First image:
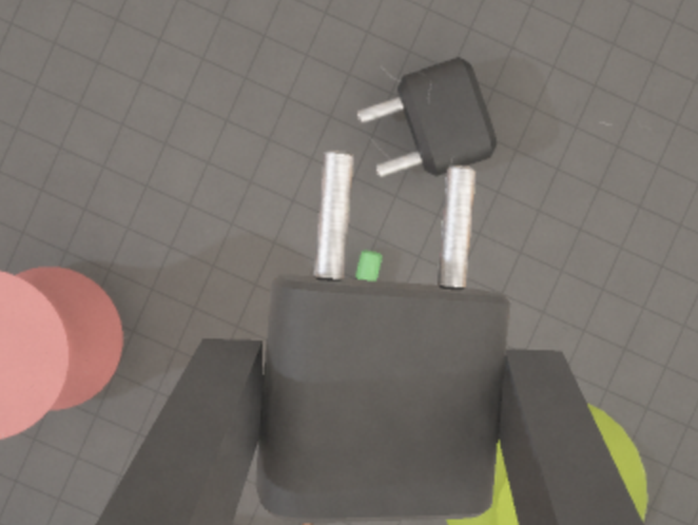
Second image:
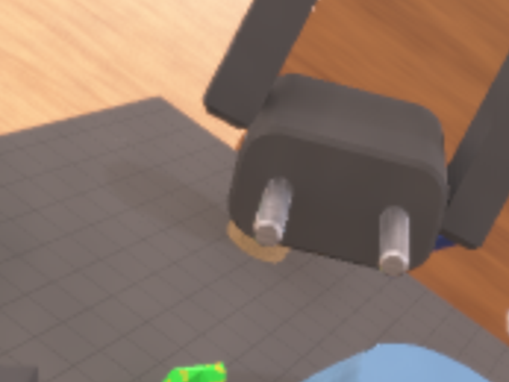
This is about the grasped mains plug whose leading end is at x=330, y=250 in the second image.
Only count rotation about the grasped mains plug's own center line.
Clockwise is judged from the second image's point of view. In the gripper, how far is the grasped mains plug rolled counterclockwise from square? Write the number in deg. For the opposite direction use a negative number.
15.5
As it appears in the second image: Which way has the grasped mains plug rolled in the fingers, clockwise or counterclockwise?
counterclockwise
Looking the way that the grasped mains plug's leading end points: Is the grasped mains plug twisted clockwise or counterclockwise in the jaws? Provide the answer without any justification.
clockwise
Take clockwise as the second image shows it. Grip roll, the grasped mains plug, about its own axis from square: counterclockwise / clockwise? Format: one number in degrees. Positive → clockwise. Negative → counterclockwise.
-15.5
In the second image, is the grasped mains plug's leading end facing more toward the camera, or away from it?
toward
